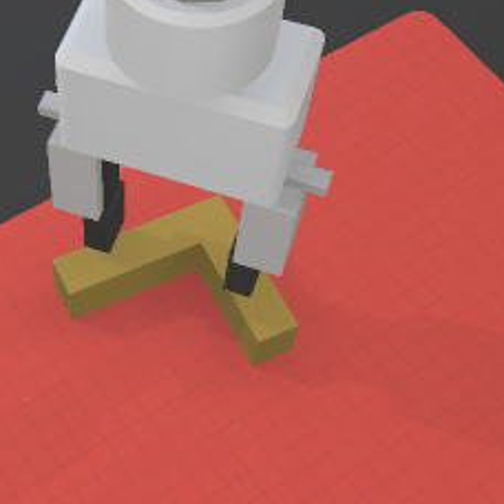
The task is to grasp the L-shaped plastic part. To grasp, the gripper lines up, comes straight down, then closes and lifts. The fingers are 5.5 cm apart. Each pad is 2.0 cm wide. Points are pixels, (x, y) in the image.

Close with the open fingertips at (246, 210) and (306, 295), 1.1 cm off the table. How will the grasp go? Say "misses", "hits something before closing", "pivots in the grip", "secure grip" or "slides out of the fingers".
misses
